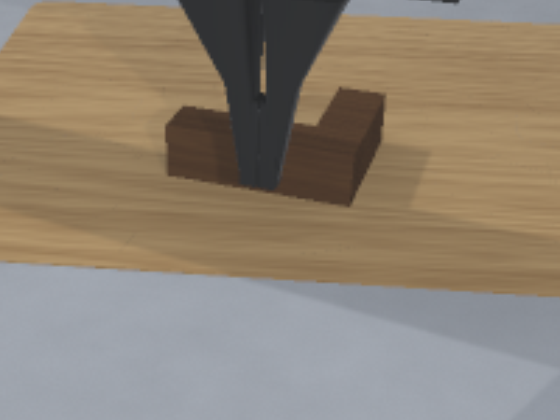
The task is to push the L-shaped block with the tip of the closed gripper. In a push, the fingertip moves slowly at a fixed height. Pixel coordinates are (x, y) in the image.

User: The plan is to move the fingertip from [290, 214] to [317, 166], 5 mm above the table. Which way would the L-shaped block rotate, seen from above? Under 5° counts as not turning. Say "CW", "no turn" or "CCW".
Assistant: CCW

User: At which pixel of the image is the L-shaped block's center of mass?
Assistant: [294, 147]

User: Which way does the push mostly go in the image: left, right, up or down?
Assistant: up
